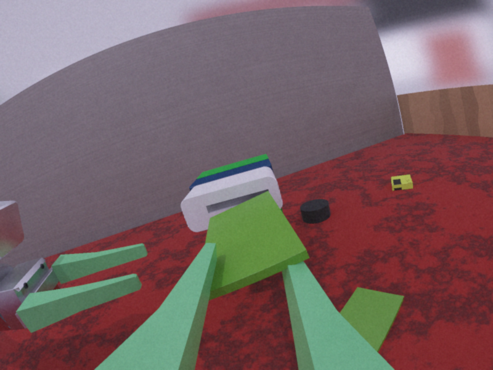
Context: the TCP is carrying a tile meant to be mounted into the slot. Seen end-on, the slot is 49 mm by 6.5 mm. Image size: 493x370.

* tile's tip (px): [240, 207]
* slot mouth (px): [237, 201]
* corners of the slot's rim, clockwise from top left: [205, 206], [268, 188], [270, 197], [208, 213]
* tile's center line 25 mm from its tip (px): [242, 219]
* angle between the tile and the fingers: 5°
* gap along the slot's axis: 7 mm
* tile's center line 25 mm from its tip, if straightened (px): [238, 220]
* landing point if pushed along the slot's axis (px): [240, 203]
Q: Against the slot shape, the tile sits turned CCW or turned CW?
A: CCW
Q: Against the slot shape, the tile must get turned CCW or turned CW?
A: CW
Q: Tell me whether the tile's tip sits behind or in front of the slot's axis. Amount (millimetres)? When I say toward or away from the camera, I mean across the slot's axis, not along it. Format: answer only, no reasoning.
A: 1 mm behind
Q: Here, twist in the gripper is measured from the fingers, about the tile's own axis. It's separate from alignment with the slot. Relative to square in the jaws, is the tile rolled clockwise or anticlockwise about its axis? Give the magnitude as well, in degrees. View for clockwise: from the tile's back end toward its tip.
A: 25° anticlockwise
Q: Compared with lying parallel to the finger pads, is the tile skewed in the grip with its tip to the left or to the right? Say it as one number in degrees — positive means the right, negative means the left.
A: -5
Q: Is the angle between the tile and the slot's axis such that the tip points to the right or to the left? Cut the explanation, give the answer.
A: left
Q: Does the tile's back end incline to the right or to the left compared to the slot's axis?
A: right
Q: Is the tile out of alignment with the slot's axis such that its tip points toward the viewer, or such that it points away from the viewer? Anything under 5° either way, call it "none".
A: none
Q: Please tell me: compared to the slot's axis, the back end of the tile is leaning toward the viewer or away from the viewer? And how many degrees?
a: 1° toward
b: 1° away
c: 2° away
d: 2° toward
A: d
